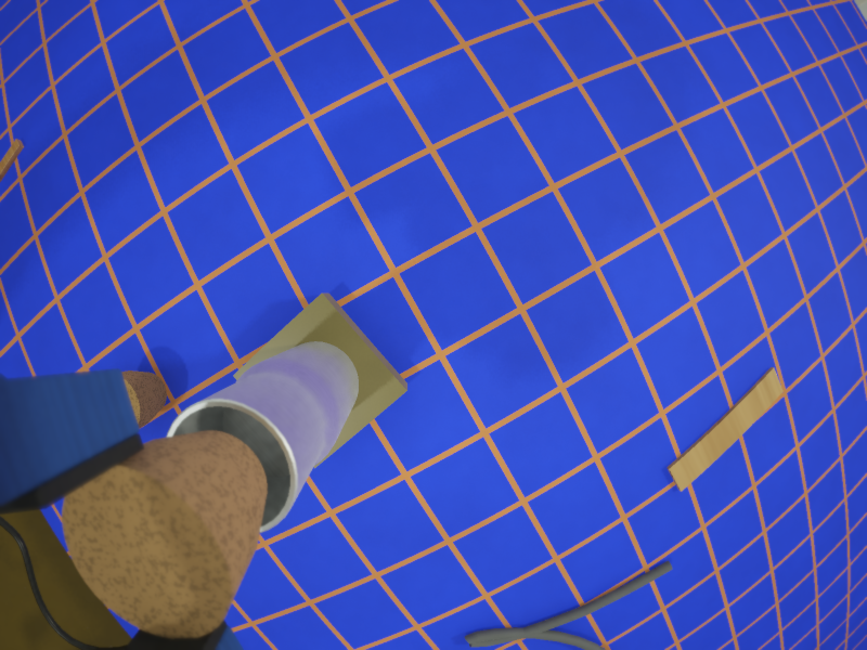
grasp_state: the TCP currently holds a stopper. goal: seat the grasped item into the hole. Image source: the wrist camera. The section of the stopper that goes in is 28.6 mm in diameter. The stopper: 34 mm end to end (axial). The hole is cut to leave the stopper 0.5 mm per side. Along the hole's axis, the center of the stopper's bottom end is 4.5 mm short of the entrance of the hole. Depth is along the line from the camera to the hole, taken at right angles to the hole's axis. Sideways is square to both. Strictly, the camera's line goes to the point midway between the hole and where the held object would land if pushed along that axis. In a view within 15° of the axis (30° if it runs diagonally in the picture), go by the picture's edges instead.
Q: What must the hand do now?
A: It's lined up and straight, so slide it straight in.

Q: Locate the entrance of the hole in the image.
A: [226, 471]

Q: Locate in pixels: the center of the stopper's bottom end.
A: [219, 479]

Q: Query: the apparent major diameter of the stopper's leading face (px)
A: 103

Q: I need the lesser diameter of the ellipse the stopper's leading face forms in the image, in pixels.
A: 82

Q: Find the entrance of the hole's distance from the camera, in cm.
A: 10.5 cm

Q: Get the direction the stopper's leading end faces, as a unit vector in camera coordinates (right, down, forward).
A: [-0.06, -0.06, 1.00]

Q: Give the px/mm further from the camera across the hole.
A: 3.7

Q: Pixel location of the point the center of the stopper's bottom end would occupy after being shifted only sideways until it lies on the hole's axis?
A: [218, 478]

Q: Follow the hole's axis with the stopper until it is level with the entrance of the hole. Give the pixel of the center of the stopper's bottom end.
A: [226, 472]
